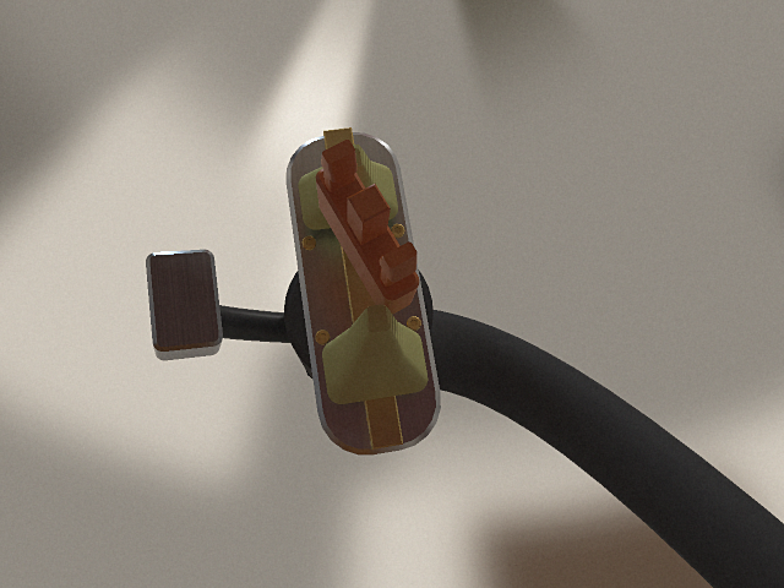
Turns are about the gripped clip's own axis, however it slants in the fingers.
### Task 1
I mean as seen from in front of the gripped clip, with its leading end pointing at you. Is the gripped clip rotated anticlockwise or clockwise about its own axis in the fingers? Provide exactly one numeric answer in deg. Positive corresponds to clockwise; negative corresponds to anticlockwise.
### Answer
-21
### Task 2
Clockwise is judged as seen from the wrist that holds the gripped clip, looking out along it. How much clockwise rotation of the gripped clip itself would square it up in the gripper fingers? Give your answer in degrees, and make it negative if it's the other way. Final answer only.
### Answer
-21
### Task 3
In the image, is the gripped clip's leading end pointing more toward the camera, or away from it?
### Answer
Toward
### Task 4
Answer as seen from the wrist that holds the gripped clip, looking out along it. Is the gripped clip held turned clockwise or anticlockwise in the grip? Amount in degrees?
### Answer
Clockwise, 21 degrees
